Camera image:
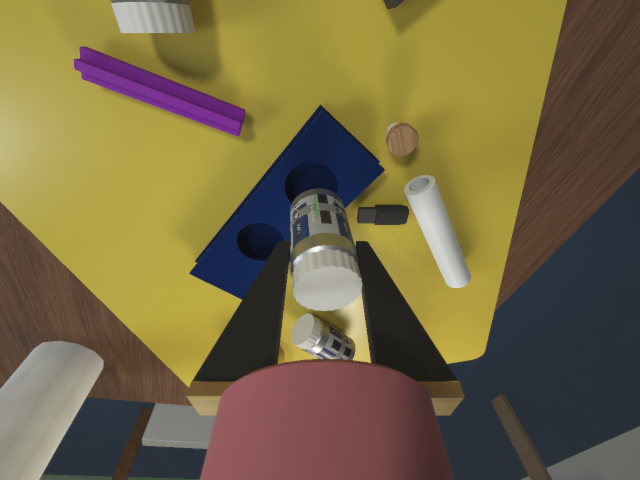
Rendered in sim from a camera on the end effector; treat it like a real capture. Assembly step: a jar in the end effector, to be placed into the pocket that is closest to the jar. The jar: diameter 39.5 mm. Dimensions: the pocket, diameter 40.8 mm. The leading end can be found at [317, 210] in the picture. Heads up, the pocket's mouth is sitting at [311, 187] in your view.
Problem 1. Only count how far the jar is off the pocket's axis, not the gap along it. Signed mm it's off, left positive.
-3.0 mm

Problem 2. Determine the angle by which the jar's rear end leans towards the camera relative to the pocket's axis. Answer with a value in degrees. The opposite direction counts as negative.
-5

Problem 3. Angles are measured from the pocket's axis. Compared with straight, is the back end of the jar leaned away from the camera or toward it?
Away from the camera

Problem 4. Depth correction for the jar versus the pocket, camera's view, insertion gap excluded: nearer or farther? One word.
nearer

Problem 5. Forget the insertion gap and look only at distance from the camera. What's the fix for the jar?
Move it toward the camera.
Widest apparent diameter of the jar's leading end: 49 px
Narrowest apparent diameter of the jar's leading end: 40 px
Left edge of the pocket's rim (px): [284, 189]
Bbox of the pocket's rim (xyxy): [284, 162, 337, 210]
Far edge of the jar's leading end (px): [318, 229]
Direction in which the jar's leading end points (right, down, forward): [-0.09, -0.66, 0.75]
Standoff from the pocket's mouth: 21.0 mm
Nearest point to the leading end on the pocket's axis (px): [312, 201]
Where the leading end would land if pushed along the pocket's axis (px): [315, 197]
